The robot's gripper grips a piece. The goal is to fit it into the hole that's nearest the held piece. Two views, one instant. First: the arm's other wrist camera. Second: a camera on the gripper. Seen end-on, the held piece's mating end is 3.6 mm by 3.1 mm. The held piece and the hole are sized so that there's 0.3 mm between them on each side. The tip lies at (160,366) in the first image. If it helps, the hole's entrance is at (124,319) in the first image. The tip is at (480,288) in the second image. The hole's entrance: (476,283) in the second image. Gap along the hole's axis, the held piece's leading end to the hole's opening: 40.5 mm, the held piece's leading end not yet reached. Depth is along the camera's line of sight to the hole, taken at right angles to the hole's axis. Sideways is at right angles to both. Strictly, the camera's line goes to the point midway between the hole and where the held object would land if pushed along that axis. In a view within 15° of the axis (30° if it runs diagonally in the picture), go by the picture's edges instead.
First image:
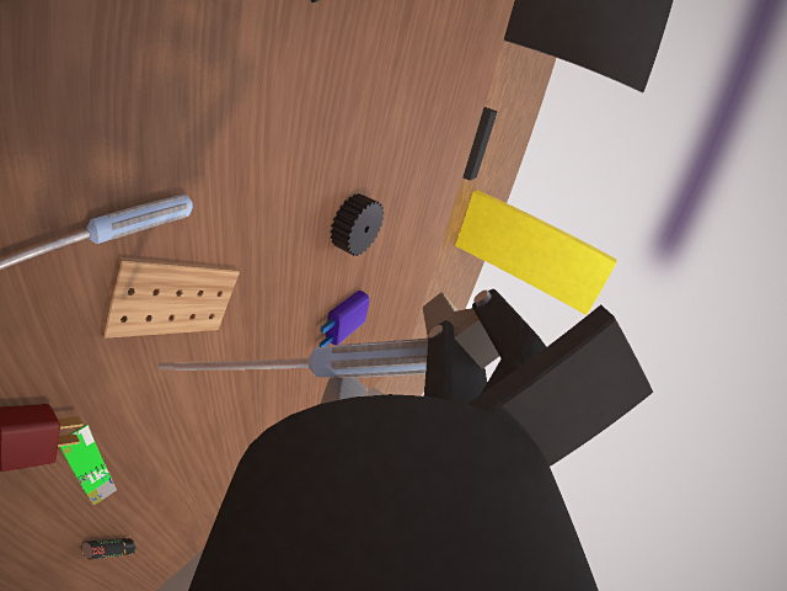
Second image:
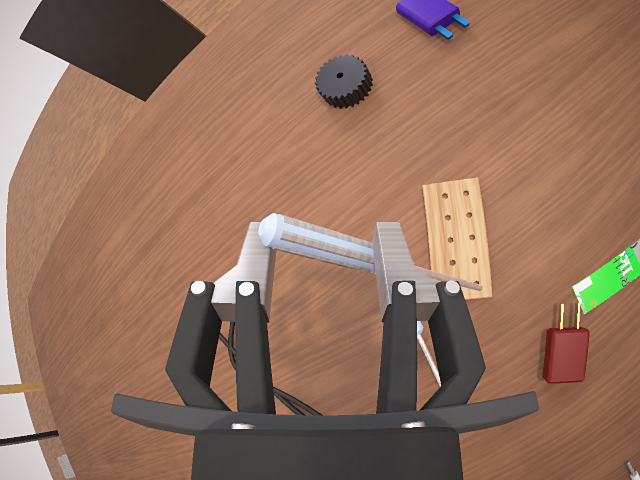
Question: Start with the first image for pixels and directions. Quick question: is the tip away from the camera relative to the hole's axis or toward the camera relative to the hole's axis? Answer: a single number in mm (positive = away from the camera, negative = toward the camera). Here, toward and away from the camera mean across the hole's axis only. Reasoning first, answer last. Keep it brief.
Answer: Tip at (160,366), hole at (124,319)
Gap along the axis ≈ 40.5 mm
Pushed straight in, it lands at (120,319)
Its miss has a component of 2.8 px toward the camera
Scale that way ≈ 1.45 px/mm
Offset = 2.8 / 1.45 = 1.9 mm
Answer: -1.9

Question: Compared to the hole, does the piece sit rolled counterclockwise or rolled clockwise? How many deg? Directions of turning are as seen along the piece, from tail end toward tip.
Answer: Unclear from this view: somewhere between 20 degrees clockwise and 24 degrees counterclockwise. I'd look again from closer, or from another side.

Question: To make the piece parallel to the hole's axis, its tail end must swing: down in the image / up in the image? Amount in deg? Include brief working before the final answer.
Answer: Tip at (160,366)
50 mm back along its center line: (253,364)
If it were straight, that would be at (232,438)
The difference has a component of 67.4 px up in the image
At about 2.55 px/mm, that's 67.4 / 2.55 = 26.4 mm
Its tail end leans asin(26.4 / 50) = 32° that way, so its tip points down in the image
Answer: Down, 32 degrees
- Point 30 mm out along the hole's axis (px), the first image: (152,352)
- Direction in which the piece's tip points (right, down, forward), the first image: [-0.98, 0.09, 0.18]
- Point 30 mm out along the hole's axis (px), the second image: (478,283)
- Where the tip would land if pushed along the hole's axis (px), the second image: (476,287)
